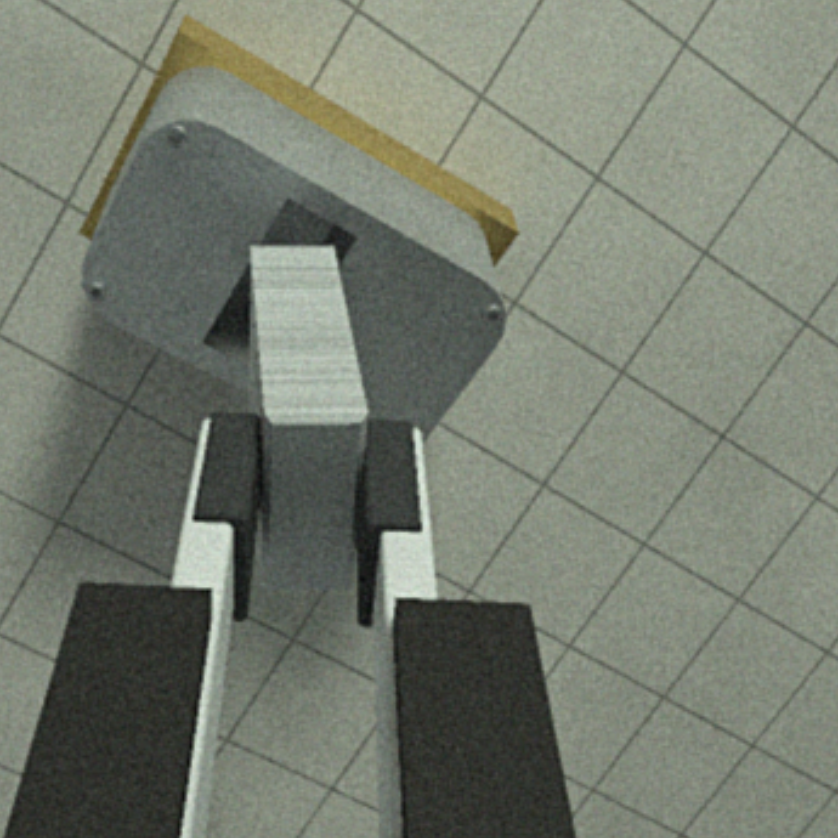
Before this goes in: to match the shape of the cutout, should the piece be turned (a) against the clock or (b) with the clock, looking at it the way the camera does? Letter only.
b
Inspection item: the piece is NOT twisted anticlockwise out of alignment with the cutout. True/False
False
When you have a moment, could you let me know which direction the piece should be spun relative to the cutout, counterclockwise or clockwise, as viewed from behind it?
Clockwise
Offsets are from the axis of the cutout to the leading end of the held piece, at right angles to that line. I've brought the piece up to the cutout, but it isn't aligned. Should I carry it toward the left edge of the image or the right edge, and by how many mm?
The left edge, 3 mm
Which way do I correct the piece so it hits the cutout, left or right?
left
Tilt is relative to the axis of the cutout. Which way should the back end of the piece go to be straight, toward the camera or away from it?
Toward the camera, by 2°.
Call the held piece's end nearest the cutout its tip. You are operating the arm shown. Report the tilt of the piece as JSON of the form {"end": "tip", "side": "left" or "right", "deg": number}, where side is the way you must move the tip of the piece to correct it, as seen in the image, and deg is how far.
{"end": "tip", "side": "right", "deg": 5}
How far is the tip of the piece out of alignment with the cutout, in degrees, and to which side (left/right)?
5 degrees, left
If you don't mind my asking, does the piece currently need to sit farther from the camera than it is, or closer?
closer
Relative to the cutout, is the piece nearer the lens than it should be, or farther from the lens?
Farther
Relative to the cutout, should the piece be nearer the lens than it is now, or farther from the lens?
Nearer
